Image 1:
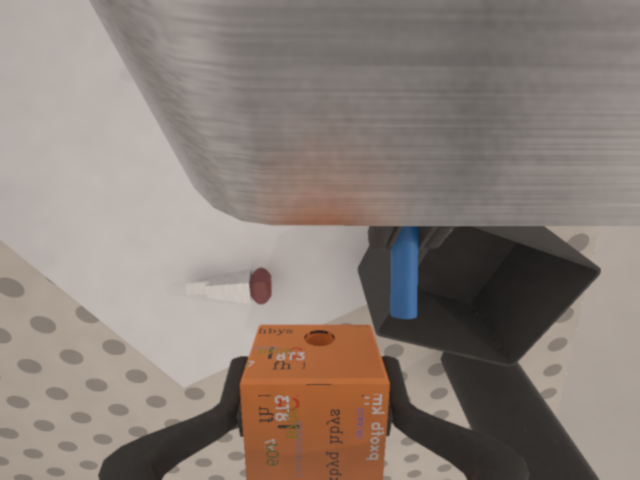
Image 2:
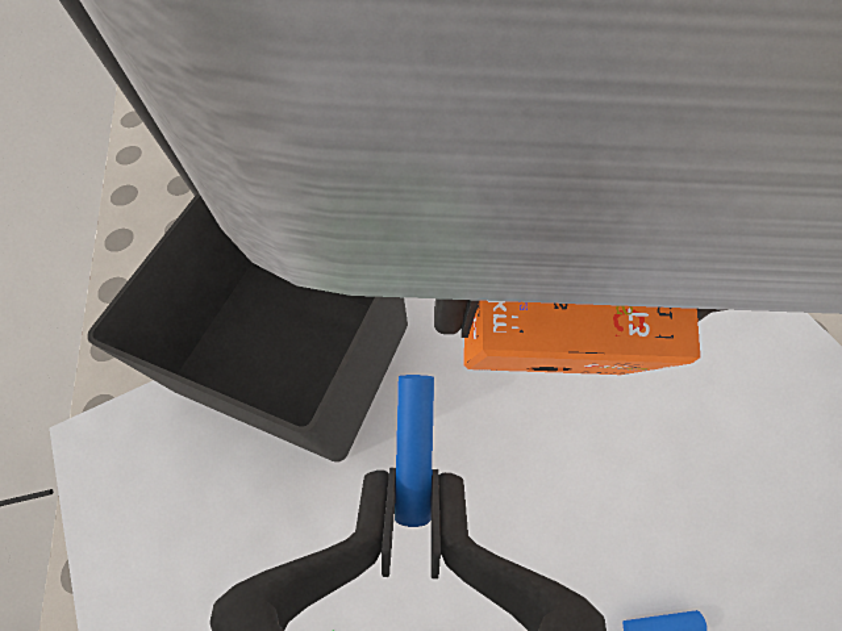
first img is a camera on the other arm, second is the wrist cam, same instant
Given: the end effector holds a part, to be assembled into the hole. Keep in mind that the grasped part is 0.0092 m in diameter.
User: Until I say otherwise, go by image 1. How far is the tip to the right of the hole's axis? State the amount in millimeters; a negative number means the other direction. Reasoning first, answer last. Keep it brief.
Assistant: Tip at (403, 315), hole at (319, 337)
Gap along the axis ≈ 2.1 mm
Pushed straight in, it lands at (403, 320)
Its miss has a component of 82.5 px to the right
Scale that way ≈ 2.91 px/mm
Offset = 82.5 / 2.91 = 28.4 mm
=> +28.4

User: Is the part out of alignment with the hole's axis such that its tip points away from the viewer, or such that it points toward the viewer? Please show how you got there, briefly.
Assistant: If it were straight, the part would be seen about 64° from end-on
It's seen about 74° from end-on
Its rear end leans 74 - 64 = 10° away from the viewer, so its tip points toward the viewer
=> Toward

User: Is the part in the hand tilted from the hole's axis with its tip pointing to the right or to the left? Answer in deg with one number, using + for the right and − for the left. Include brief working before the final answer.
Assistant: Tip at (403, 315)
30 mm back along its center line: (404, 232)
If it were straight, that would be at (409, 234)
The difference has a component of 3.4 px to the left
At about 2.95 px/mm, that's 3.4 / 2.95 = 1.2 mm
Its rear end leans asin(1.2 / 30) = 2° that way, so its tip points to the right
=> +2

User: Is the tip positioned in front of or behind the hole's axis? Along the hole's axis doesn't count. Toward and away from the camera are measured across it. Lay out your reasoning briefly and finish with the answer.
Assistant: Image 1: tip at (403, 315), hole at (319, 337)
Image 2: tip at (416, 376), hole at (549, 369)
Let g be the gap along the axis, d the offset away from image 1's camera, and s the offset to the right in image 1
s ≈ 28.4 mm
In image 1 it looks 8.2 mm out along the axis: 0.86 g + 0.5 d - 0.07 s = 8.2
In image 2 it looks 2.3 mm out along the axis: 1.0 g + 0.08 d - 0.04 s = 2.3
Solving: g = 2.1 mm, d = 16.8 mm
=> Behind

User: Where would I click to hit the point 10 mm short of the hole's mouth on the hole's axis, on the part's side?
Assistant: (319, 310)

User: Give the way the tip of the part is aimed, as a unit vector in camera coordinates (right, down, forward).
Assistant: [0.01, 1.00, 0.08]

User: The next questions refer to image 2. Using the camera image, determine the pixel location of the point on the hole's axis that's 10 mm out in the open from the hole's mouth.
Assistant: (549, 413)

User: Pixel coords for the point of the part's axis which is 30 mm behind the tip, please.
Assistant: (413, 493)

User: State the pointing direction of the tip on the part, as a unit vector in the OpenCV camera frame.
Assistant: [0.03, -1.00, 0.00]

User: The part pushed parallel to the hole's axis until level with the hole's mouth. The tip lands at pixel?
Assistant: (416, 368)

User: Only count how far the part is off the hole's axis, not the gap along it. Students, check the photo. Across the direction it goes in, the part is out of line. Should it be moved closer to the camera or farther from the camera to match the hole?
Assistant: Closer

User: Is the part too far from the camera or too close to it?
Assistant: Too far from the camera, by 7.6 mm.
